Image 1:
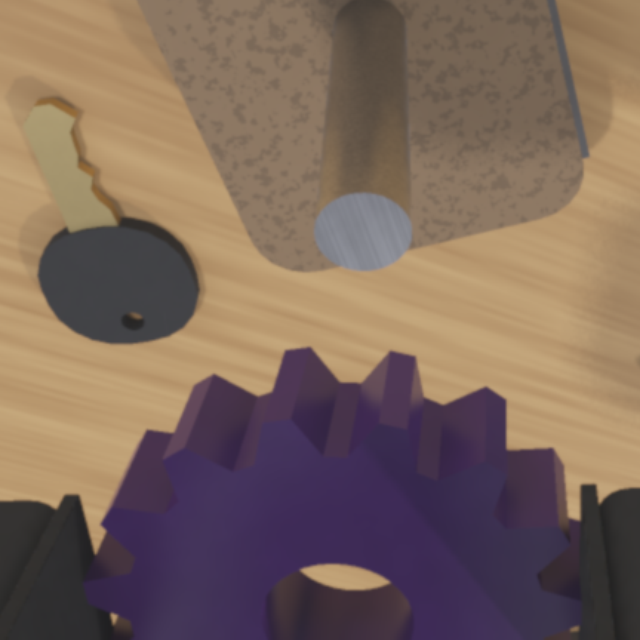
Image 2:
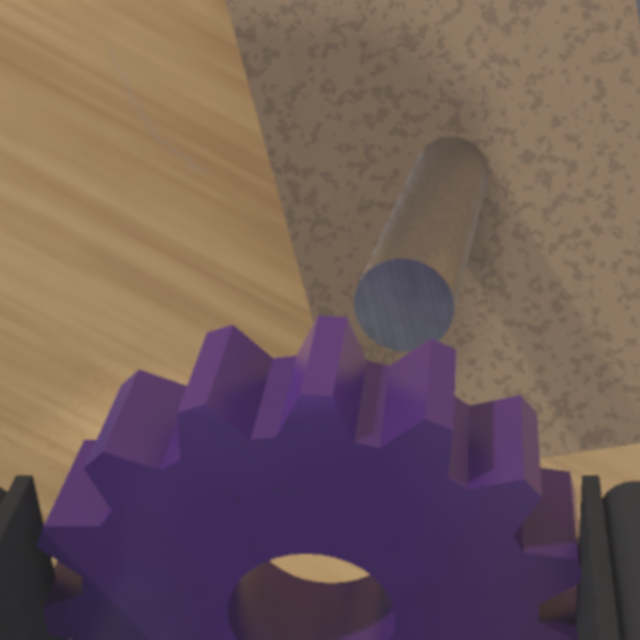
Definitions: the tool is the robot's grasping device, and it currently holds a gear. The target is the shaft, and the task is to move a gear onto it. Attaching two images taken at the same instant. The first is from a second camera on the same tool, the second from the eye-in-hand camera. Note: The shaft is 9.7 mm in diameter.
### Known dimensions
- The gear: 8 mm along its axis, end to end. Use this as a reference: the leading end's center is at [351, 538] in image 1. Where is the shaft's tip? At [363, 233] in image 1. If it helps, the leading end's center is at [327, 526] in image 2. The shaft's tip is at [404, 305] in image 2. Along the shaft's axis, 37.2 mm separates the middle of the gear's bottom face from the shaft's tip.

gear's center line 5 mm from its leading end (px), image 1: [343, 589]
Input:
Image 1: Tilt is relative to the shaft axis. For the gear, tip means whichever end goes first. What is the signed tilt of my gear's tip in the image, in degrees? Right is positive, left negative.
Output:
5°
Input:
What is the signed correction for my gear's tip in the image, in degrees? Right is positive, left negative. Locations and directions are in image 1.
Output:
-5°
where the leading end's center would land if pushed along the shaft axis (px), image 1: [362, 232]
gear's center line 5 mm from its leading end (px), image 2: [317, 582]
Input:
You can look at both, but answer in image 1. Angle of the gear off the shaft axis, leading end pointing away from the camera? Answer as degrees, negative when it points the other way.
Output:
9
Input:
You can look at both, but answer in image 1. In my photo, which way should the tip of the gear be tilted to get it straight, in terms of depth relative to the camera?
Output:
Toward the camera
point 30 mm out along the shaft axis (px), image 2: [345, 468]
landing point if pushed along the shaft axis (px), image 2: [405, 306]
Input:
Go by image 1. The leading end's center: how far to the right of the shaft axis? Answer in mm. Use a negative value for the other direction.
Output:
-0.1
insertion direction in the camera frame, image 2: [0.07, -0.31, 0.95]
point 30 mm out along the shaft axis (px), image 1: [355, 462]
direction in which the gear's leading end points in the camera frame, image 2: [0.00, -0.46, 0.89]
